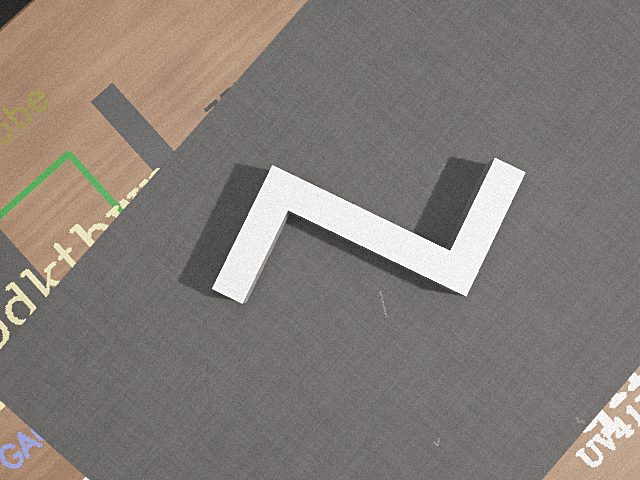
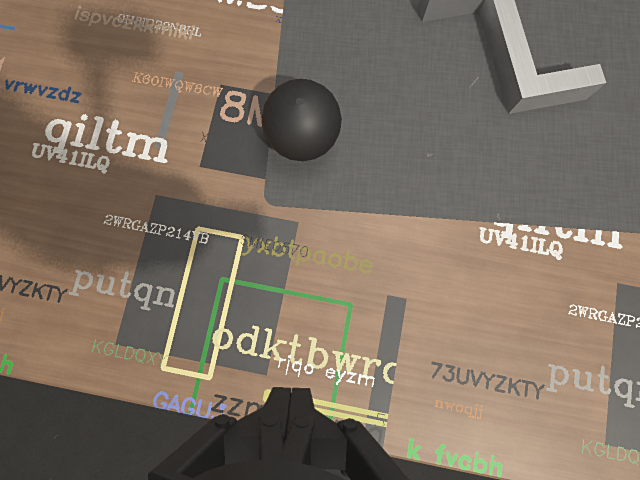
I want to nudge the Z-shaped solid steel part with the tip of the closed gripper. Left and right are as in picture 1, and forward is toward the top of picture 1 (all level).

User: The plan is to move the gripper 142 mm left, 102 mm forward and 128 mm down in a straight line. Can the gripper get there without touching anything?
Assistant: No.
